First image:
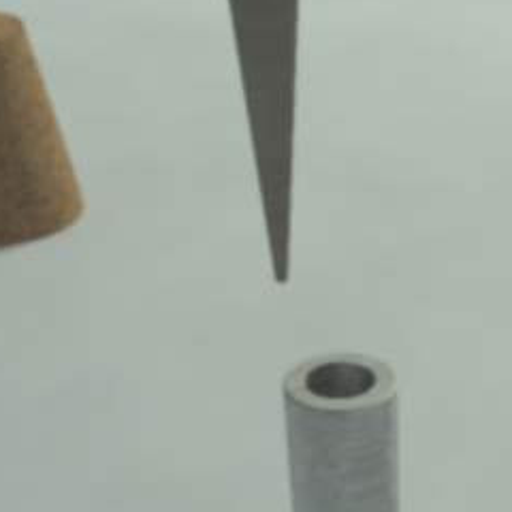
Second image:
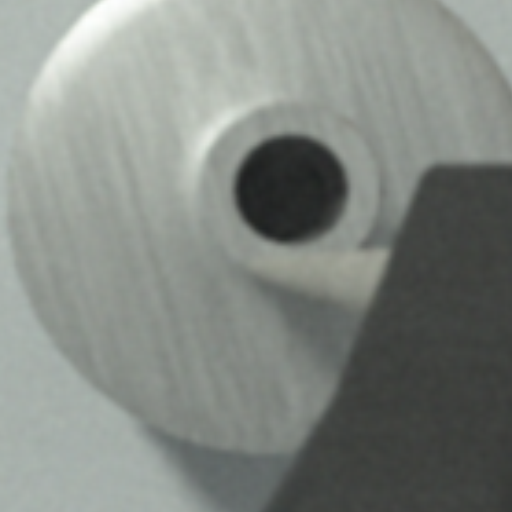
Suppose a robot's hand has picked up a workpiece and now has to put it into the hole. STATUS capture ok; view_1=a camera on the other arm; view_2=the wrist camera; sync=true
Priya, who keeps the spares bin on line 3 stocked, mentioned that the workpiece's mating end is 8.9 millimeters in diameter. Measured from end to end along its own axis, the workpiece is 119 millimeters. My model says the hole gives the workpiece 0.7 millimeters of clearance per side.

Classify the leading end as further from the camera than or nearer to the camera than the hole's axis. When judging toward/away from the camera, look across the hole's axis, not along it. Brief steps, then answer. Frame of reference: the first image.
Leading end at (281, 278), hole at (340, 380)
Gap along the axis ≈ 15.1 mm
Pushed straight in, it lands at (288, 376)
Its miss has a component of 6.6 px further from the camera
Scale that way ≈ 3.6 px/mm
Offset = 6.6 / 3.6 = 1.8 mm
Answer: Further

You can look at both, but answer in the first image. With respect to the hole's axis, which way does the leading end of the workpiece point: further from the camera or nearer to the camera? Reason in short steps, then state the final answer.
If it were straight, the workpiece would be seen about 64° from end-on
It's seen about 45° from end-on
Its tail end leans 64 - 45 = 19° nearer to the camera, so its leading end points further from the camera
Answer: Further

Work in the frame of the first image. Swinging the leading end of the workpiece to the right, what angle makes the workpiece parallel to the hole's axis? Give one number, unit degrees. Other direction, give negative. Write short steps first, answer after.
Leading end at (281, 278)
30 mm back along its center line: (269, 87)
If it were straight, that would be at (264, 45)
The difference has a component of 4.1 px to the right
At about 8.54 px/mm, that's 4.1 / 8.54 = 0.5 mm
Its tail end leans asin(0.5 / 30) = 1° that way, so its leading end points to the left
Answer: 1

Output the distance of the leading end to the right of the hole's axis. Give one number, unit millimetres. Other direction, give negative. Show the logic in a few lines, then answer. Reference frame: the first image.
Leading end at (281, 278), hole at (340, 380)
Gap along the axis ≈ 15.1 mm
Pushed straight in, it lands at (288, 376)
Its miss has a component of 50.9 px to the left
Scale that way ≈ 7.02 px/mm
Offset = 50.9 / 7.02 = 7.3 mm
Answer: -7.3
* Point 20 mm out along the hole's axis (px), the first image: (334, 247)
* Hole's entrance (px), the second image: (291, 189)
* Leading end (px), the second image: (259, 268)
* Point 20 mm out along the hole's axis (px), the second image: (297, 185)
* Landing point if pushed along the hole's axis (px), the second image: (257, 265)

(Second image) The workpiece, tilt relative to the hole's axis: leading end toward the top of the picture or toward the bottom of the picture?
Up

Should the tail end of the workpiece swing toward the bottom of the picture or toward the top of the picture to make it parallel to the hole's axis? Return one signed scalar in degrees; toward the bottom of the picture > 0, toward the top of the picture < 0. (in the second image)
-2

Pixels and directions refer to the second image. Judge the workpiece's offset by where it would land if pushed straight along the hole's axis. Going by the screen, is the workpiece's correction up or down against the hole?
The correction is up on the screen.
